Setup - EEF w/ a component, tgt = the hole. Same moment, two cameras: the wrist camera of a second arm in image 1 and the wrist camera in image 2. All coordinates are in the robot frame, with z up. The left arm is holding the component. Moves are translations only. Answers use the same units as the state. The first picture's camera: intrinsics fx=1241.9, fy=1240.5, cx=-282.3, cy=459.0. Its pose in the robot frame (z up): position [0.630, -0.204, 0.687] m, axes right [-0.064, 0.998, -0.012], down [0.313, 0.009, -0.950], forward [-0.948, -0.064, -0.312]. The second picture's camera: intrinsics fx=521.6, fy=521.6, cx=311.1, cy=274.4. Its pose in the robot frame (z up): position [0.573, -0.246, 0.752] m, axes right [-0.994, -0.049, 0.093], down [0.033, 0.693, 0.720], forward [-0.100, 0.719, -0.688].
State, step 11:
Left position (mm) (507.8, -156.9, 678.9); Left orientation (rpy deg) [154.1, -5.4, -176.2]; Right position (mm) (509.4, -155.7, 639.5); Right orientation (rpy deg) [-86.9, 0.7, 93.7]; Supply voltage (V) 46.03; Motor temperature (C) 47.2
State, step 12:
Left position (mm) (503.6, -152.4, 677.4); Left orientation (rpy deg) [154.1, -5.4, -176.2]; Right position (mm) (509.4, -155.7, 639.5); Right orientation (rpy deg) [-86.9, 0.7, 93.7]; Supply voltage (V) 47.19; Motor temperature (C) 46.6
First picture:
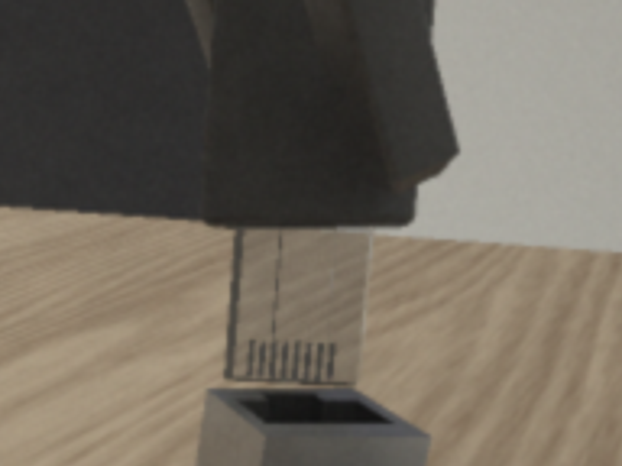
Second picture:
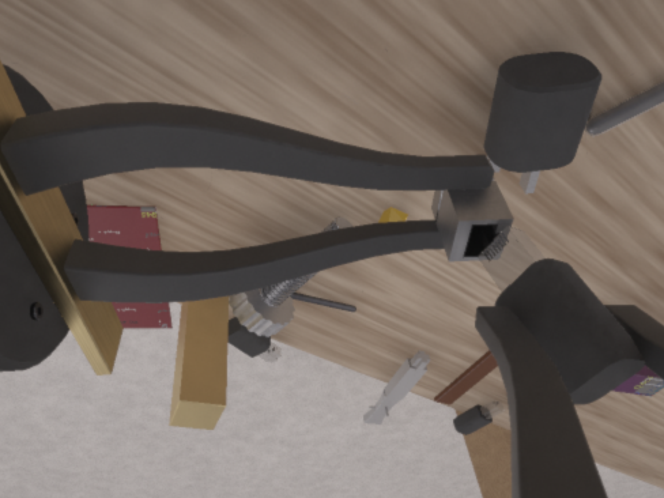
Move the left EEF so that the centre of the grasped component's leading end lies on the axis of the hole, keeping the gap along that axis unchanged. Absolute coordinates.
(508.5, -152.0, 677.2)

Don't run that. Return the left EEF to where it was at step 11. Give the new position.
(507.8, -156.9, 678.9)

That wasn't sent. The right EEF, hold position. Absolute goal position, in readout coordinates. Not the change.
(509.4, -155.7, 639.5)
